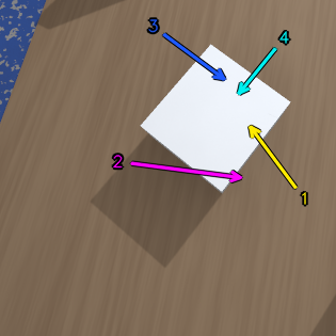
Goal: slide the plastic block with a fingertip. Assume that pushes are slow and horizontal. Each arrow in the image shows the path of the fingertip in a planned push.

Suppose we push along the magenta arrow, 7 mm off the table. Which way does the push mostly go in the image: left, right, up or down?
right

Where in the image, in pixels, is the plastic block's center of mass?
(216, 121)

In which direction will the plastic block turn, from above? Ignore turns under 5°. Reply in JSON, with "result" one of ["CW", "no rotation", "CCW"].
{"result": "CCW"}
